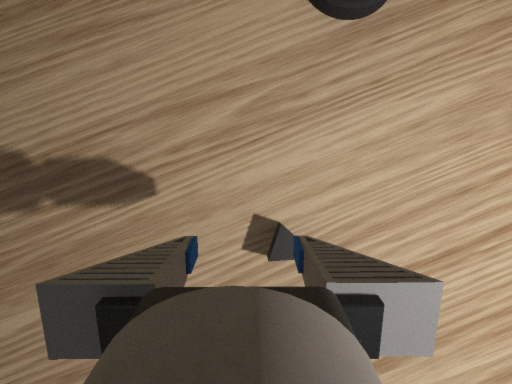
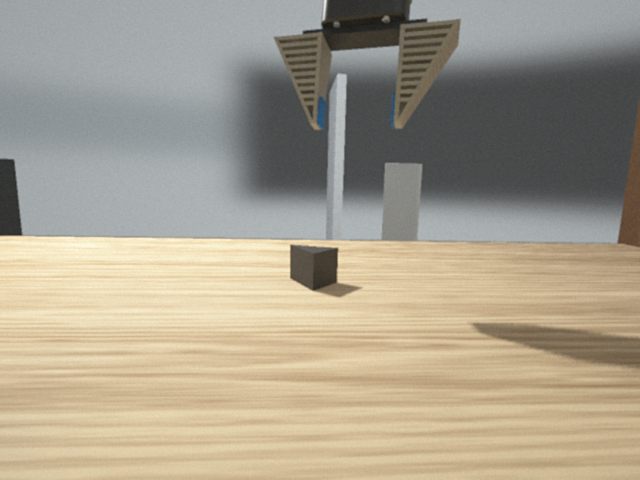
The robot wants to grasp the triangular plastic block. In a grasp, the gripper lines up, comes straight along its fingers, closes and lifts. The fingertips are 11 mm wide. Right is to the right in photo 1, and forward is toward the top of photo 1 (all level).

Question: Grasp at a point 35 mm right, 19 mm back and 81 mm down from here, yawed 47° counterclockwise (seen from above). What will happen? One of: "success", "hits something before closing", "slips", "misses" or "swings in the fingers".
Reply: misses
